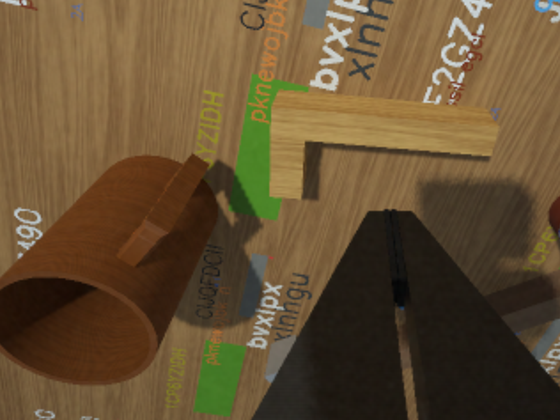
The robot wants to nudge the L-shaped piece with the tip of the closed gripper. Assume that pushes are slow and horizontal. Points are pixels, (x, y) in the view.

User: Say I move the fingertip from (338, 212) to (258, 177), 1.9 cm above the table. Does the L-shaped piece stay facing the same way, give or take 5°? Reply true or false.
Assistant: false
